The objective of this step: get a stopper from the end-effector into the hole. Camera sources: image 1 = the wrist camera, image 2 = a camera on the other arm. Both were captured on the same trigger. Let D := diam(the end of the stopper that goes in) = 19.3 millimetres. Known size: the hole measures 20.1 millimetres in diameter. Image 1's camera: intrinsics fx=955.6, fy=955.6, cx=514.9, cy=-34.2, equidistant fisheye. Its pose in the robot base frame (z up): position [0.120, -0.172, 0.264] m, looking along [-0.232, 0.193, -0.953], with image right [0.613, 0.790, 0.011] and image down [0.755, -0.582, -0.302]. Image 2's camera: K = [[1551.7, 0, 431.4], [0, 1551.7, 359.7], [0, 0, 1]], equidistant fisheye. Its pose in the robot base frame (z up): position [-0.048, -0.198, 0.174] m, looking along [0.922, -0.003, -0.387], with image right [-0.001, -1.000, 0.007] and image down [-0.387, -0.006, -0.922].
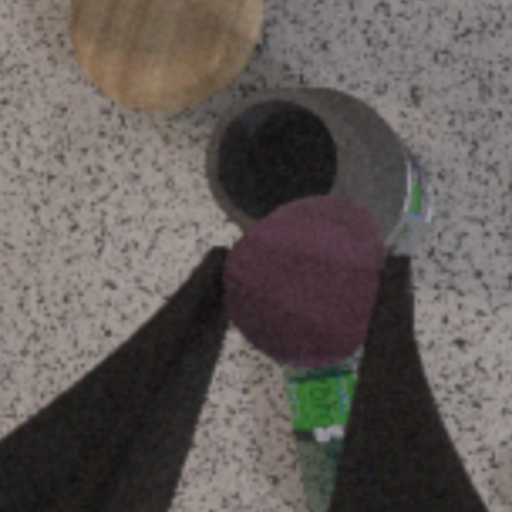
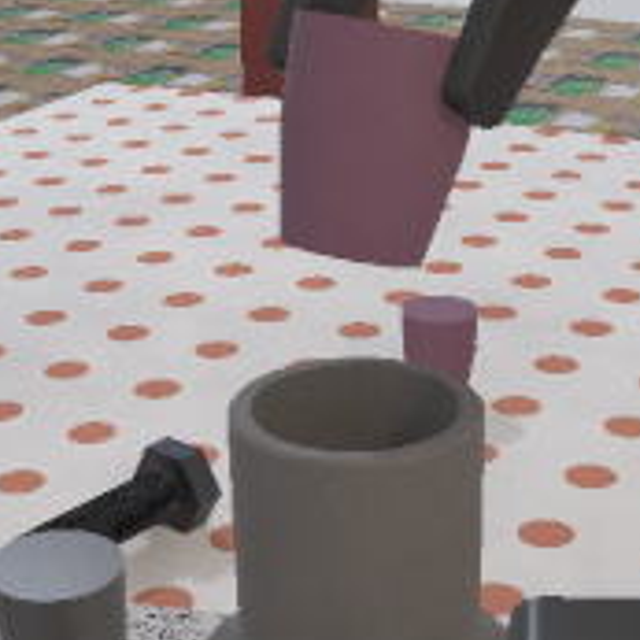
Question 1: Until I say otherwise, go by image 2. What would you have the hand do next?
Swing the stopper's back end 11.2 deg left and 12.3 deg to the near side, pivoting on its leading end. Move the stopper 17.3 mm to the near side. Then push it straight in.
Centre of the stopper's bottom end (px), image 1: (334, 243)
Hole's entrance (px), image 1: (276, 161)
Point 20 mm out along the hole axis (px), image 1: (243, 146)
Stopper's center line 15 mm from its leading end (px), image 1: (314, 273)
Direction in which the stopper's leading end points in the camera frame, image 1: [0.00, 0.02, 1.00]
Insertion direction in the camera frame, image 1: [-0.01, 0.30, 0.95]
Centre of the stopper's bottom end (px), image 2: (350, 252)
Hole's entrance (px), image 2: (355, 405)
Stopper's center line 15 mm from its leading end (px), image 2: (377, 109)
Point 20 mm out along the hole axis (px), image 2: (353, 202)
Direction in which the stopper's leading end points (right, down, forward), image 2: [-0.19, 0.97, 0.17]
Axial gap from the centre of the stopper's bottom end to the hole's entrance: 9.4 mm
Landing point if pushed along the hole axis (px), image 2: (351, 337)
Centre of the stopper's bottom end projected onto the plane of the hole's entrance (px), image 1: (345, 244)
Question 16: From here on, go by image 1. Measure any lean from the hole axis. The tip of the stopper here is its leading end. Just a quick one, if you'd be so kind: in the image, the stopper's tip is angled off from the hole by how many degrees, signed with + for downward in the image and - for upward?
-16.6°
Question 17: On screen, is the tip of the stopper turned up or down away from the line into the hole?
up
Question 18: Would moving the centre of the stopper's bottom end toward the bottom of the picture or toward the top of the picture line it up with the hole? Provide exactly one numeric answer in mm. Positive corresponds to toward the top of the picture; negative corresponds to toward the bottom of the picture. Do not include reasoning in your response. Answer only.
12.9
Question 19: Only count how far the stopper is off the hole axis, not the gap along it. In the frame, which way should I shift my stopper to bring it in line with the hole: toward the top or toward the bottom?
top
